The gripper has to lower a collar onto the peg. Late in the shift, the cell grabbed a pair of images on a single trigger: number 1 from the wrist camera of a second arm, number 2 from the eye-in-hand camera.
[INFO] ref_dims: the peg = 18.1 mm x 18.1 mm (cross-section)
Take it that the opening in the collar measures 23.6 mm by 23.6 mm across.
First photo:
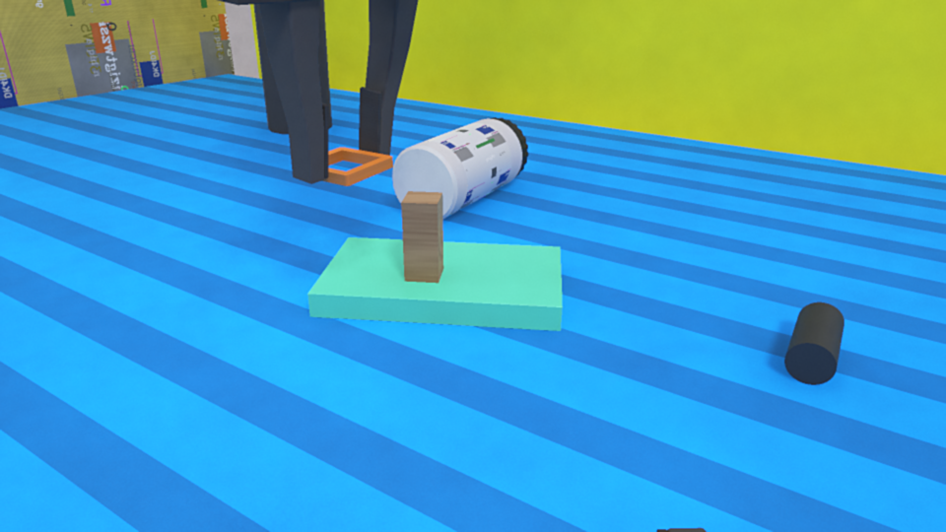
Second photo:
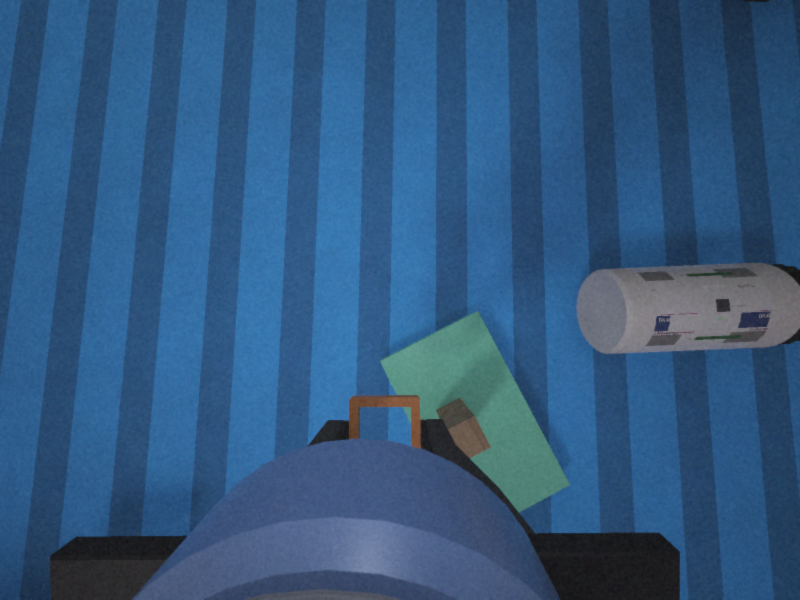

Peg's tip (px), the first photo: [422, 197]
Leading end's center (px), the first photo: [344, 171]
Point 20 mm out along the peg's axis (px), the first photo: [421, 158]
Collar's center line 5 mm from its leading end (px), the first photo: [343, 160]
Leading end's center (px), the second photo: [385, 430]
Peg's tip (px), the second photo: [467, 439]
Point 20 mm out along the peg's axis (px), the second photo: [476, 454]
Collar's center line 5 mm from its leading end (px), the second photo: [384, 434]
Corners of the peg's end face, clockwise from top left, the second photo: [444, 431], [474, 415], [490, 447], [460, 463]
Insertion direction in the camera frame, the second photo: [0.01, 0.09, 1.00]
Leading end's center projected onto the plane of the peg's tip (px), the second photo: [387, 416]
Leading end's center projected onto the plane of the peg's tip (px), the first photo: [348, 217]
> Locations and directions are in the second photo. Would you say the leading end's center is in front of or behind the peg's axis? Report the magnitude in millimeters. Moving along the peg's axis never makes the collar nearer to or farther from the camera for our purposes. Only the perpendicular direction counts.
21.2 mm in front
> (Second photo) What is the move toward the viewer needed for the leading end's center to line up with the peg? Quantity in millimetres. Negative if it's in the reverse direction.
-21.2
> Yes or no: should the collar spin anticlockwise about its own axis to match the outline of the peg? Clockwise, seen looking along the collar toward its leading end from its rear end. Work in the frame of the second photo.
Yes
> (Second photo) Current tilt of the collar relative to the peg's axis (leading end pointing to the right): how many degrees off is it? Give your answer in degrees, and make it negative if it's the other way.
2
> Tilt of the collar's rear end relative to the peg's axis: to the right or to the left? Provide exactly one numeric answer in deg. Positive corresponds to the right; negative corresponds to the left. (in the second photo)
-2
